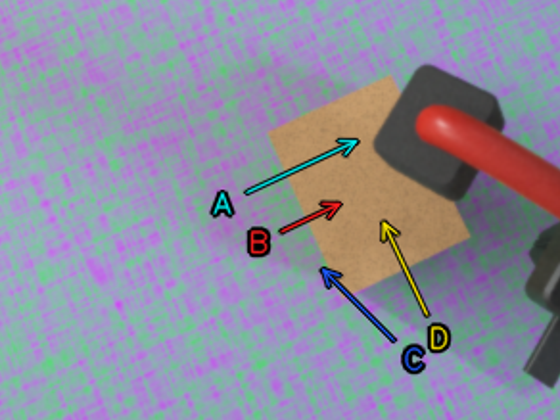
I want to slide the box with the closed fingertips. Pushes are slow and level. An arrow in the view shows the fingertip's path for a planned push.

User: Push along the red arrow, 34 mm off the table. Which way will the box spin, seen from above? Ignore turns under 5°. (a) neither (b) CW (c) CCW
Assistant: a
